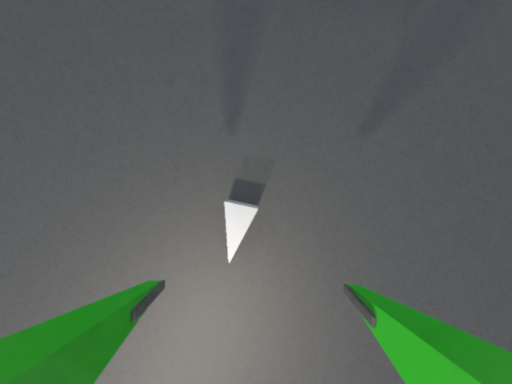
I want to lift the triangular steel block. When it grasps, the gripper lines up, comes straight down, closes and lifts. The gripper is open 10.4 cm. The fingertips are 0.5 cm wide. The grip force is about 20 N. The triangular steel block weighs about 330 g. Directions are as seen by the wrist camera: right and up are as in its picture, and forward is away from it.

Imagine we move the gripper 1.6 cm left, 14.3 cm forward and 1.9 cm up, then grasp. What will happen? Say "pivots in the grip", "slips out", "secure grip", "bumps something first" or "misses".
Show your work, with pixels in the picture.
Open fingertips: (195, 222) and (286, 224)
Their height above the table: 1.3 cm
Way in: clear.
The fingers overlap it by 2.6 cm from their tips.
Width at the pads: 2.4 cm
Once gripped, the pads press on it about 15° from head-on.
Weight: about 330 g
Center of mass: (238, 221), 0.2 cm horizontally from the middle of where it's gripped
The pads can hold that.
Answer: secure grip

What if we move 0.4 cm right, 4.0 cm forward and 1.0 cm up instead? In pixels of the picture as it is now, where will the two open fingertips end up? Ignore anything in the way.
(190, 251) and (330, 254)

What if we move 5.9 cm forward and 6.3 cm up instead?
(191, 180) and (318, 183)

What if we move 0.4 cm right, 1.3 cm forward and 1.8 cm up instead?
(178, 248) and (342, 252)

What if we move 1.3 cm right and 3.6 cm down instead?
(187, 345) and (365, 349)
